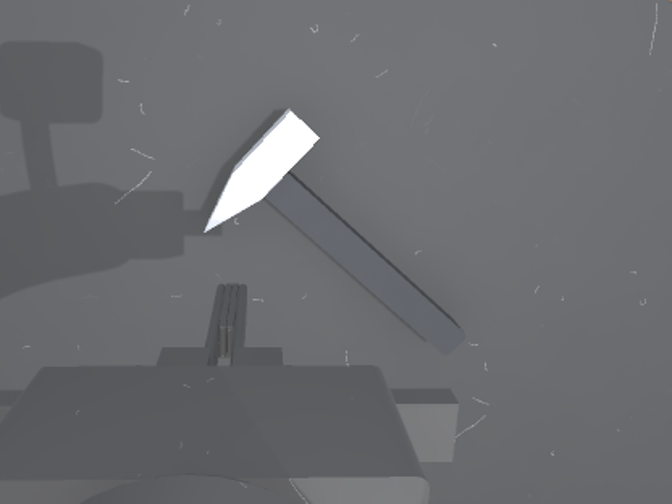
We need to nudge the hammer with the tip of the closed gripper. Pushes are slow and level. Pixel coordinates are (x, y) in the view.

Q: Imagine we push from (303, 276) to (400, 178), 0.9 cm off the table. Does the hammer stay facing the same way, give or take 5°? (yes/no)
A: no
